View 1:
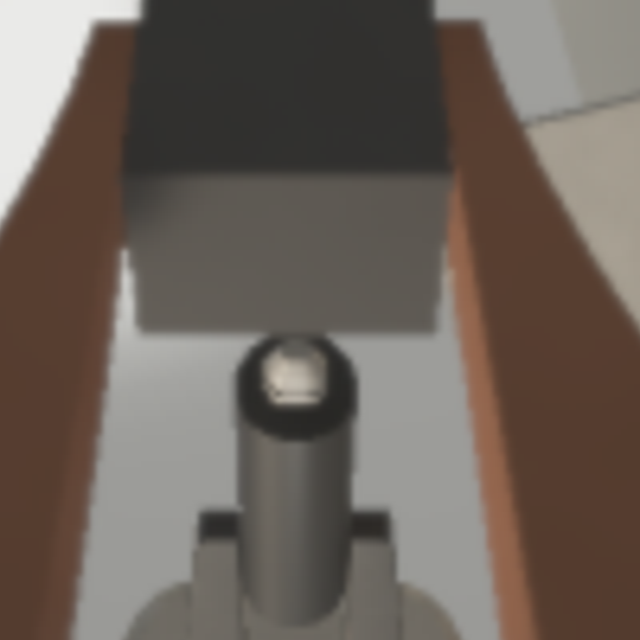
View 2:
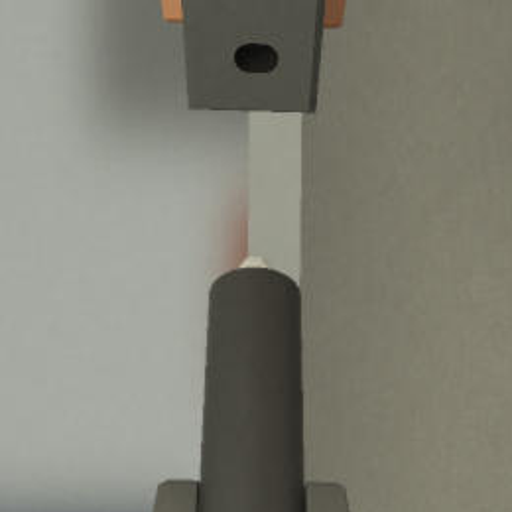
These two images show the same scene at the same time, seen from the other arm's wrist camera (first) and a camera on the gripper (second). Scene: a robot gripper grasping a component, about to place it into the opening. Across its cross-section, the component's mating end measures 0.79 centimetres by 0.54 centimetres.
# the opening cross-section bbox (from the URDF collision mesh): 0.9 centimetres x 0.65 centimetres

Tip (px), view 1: [296, 350]
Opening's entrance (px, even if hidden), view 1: [293, 179]
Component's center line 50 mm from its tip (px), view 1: [294, 533]
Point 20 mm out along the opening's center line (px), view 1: [293, 289]
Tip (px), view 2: [255, 262]
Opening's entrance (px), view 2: [256, 58]
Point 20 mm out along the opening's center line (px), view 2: [255, 125]
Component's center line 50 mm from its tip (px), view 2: [251, 506]
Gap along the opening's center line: 47 mm
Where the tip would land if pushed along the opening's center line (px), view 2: [258, 95]
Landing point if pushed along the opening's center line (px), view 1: [297, 114]

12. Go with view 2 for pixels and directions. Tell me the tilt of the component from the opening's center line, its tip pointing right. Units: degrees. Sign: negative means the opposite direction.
0

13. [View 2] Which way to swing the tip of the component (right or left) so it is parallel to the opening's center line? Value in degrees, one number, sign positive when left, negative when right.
0

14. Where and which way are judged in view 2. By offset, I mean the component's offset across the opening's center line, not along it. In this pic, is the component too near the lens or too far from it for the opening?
Too far

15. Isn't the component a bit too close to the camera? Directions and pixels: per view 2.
No

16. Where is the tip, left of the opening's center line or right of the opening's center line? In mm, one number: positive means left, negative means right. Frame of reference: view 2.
-1

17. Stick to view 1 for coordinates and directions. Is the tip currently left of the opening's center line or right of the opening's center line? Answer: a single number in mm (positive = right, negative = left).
0

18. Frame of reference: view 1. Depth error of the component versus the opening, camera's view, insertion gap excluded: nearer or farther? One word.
farther

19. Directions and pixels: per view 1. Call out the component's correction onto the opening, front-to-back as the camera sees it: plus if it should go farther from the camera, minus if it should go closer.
-8 mm
